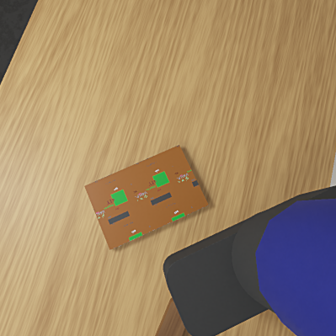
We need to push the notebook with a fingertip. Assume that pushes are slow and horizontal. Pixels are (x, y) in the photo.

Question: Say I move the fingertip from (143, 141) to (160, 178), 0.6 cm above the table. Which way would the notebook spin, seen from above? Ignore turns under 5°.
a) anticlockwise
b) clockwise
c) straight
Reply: b
